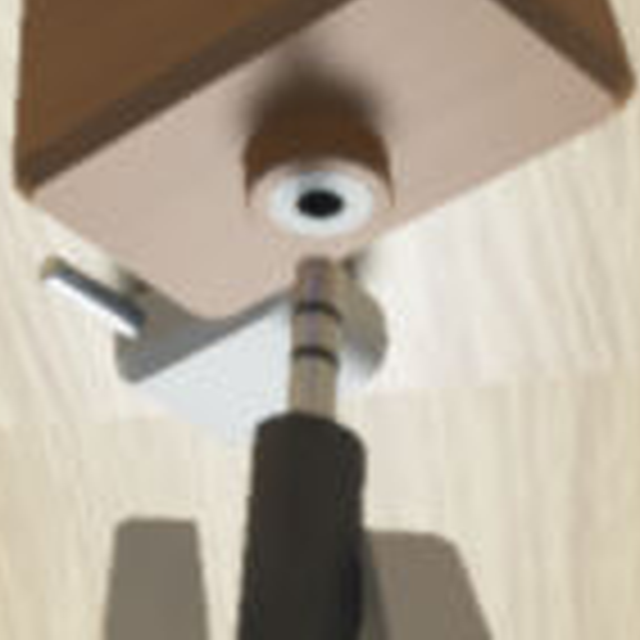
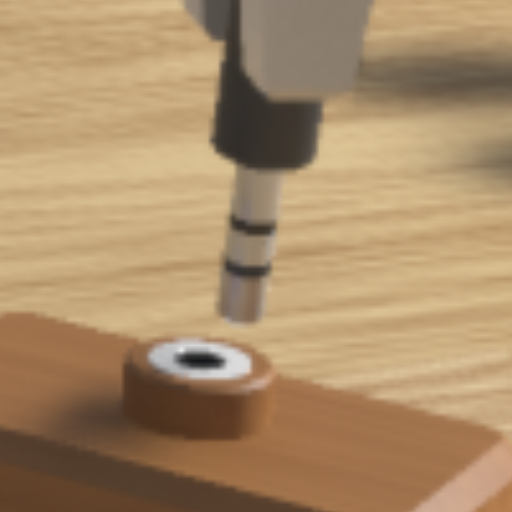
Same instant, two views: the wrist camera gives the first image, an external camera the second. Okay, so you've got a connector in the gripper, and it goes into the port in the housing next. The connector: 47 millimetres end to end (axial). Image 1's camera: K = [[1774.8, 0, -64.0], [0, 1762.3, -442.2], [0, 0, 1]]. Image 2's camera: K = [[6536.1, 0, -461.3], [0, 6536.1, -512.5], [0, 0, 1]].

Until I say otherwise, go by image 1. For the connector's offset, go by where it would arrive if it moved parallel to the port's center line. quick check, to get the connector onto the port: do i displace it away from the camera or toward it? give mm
toward the camera, 2.7 mm

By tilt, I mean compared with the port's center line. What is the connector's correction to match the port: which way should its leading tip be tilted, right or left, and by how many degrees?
Left, 8 degrees
